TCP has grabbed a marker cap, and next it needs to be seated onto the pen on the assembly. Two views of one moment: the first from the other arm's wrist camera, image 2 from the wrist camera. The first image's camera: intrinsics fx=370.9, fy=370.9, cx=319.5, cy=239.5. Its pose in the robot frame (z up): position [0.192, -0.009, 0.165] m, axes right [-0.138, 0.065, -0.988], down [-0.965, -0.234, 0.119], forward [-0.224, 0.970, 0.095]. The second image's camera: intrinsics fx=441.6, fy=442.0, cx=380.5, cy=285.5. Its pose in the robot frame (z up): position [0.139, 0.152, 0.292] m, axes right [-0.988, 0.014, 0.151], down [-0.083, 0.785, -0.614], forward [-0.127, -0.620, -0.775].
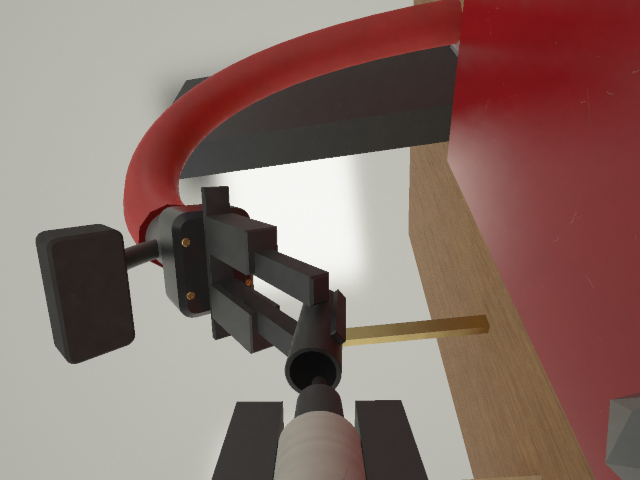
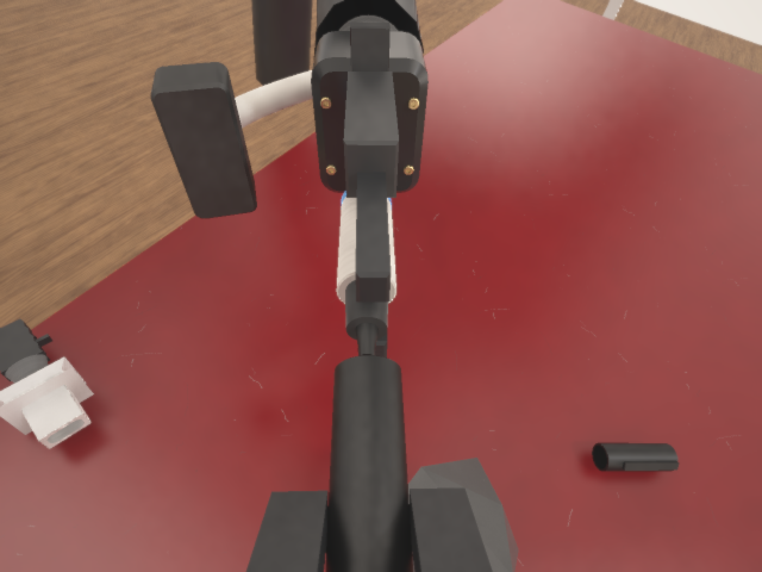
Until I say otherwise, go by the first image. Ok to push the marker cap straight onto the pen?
Not yet. Swing the marker cap's rear end 4° left, pivoting on its leading end. Move the marker cap 1.9 mm right. Then push it straight on.
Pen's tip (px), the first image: [318, 382]
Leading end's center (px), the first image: [312, 372]
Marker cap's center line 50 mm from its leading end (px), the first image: [322, 309]
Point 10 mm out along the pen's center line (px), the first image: [318, 364]
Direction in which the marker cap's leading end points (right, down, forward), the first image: [-0.07, 0.22, -0.97]
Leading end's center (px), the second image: [367, 371]
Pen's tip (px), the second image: [366, 357]
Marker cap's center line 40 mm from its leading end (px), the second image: [369, 537]
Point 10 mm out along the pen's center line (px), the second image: [367, 389]
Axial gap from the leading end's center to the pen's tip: 5.6 mm
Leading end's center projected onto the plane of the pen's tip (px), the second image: [367, 354]
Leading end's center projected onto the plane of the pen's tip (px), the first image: [312, 383]
